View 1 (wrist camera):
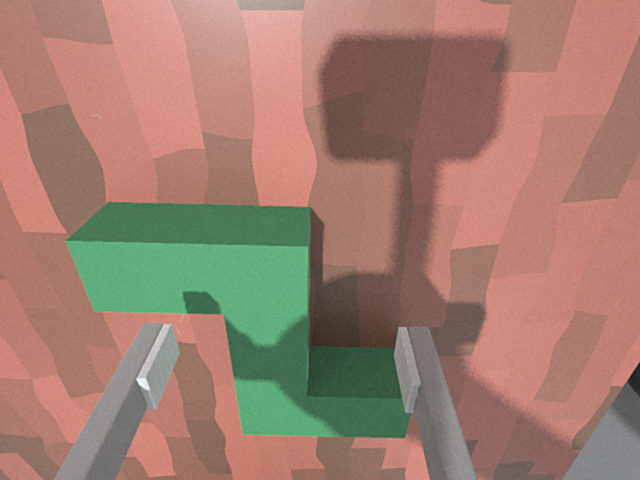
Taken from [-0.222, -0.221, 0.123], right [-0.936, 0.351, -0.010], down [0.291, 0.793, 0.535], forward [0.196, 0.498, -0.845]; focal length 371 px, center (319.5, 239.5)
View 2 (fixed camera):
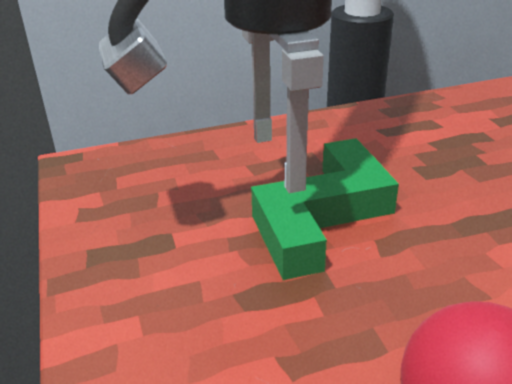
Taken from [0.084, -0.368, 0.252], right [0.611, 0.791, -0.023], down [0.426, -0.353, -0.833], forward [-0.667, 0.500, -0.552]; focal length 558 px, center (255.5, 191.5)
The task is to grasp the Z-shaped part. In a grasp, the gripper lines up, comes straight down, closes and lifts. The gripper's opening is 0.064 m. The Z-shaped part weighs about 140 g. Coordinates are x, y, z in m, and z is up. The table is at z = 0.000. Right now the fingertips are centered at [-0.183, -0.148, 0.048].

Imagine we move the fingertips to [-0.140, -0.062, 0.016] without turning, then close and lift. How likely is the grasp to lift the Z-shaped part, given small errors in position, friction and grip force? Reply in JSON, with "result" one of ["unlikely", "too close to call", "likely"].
{"result": "unlikely"}

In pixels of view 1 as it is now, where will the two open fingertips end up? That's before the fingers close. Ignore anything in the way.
[216, 424] and [343, 426]

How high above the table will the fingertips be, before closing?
0.016 m

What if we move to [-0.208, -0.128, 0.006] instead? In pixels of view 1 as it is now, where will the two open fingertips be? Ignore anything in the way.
[290, 277] and [451, 279]

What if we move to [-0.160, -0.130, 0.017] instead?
[175, 321] and [336, 323]
